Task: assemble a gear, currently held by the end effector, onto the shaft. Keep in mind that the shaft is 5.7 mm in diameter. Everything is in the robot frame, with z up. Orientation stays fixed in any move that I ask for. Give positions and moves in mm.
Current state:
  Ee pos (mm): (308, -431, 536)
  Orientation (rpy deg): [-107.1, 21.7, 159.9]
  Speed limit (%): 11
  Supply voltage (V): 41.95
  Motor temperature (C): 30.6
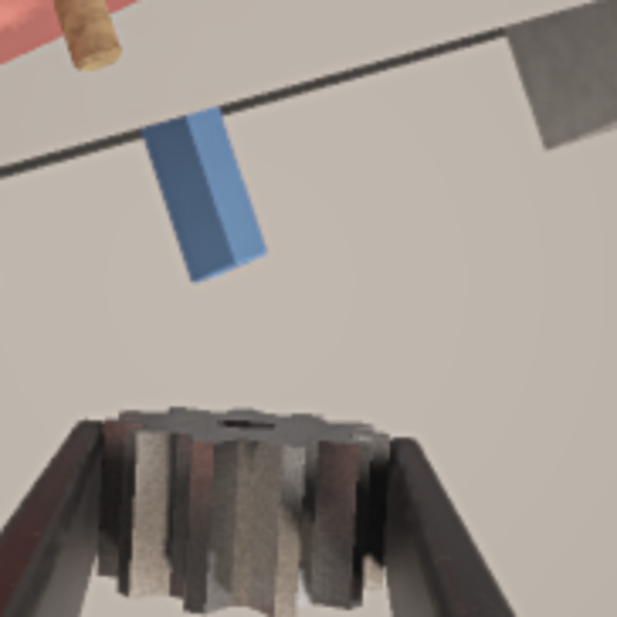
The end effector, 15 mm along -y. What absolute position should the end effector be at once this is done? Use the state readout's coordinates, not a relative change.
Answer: (308, -446, 536)

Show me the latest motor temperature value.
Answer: 30.6 C
